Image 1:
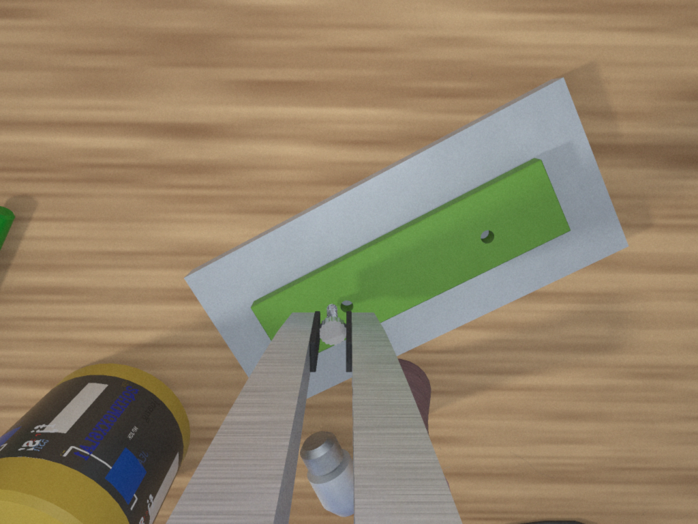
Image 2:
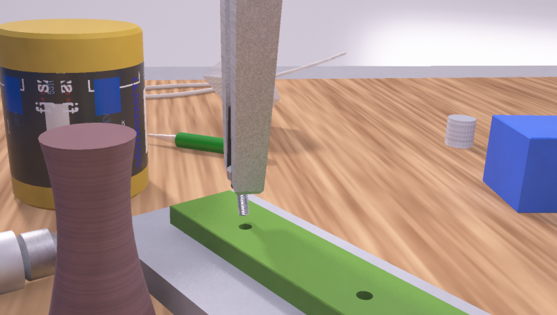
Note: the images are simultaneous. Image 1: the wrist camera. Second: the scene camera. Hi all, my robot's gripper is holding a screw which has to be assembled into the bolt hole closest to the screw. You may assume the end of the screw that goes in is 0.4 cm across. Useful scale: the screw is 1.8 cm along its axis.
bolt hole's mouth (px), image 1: (346, 306)
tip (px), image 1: (332, 308)
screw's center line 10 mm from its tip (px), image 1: (332, 321)
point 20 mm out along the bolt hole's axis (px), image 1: (346, 328)
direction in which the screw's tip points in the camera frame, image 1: [-0.05, -0.37, 0.93]
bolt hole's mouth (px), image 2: (245, 226)
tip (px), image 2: (243, 213)
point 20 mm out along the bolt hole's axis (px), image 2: (246, 174)
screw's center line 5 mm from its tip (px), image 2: (242, 201)
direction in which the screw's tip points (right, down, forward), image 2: [0.05, 0.92, 0.39]
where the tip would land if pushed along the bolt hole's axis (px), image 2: (243, 220)
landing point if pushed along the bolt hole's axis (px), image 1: (332, 305)
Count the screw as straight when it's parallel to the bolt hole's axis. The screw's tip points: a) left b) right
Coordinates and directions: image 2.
b
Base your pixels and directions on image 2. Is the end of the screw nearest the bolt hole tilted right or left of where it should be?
right
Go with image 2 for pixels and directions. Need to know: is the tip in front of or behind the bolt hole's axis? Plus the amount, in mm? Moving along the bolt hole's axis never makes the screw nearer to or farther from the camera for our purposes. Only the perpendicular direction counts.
6 mm behind
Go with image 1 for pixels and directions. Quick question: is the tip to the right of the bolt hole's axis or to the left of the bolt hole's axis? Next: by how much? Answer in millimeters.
6 mm left
